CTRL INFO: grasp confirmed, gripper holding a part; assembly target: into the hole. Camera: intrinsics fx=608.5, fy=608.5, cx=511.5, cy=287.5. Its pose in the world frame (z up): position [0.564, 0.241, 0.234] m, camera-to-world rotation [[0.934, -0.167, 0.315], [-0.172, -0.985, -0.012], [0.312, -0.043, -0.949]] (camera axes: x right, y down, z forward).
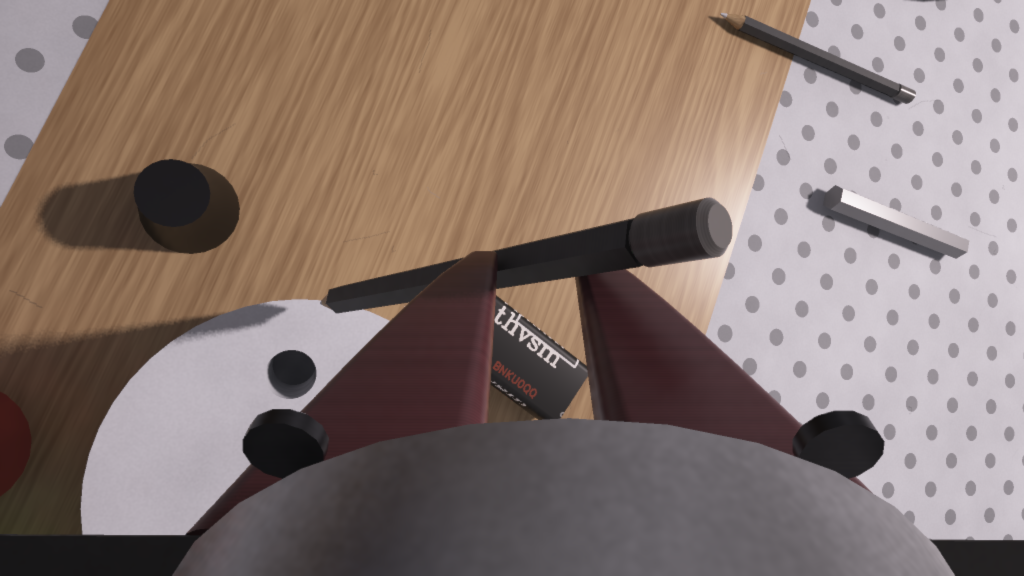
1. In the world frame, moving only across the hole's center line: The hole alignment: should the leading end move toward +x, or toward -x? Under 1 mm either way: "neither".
-x
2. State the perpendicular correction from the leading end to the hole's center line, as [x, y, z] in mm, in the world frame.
[-11.0, -17.9, 0.0]
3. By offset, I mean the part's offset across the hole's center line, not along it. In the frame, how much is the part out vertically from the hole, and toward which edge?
20 mm, toward the top edge
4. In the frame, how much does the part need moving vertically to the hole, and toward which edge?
20 mm, toward the bottom edge
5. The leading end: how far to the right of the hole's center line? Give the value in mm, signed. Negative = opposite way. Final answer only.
8
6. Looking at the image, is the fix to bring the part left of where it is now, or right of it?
The fix is to bring it left.
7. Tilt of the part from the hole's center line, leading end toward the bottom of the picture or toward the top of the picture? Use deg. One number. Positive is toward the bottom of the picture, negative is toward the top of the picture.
4
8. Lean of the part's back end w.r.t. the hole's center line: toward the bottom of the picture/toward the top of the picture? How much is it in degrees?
up, 4°
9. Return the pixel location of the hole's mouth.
(290, 374)
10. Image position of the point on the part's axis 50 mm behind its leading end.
(419, 284)
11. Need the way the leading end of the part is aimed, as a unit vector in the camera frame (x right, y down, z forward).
[-0.64, 0.10, 0.76]
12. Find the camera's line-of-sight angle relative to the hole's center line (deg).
5°
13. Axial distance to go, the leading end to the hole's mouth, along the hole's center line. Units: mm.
Can't tell exactly from nearly end-on: roughly 0 to 14 mm. A look from the side would help.
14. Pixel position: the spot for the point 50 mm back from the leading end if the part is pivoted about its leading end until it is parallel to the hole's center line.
(324, 297)
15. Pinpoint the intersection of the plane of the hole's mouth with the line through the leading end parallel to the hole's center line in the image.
(320, 303)
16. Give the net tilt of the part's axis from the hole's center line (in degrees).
22°
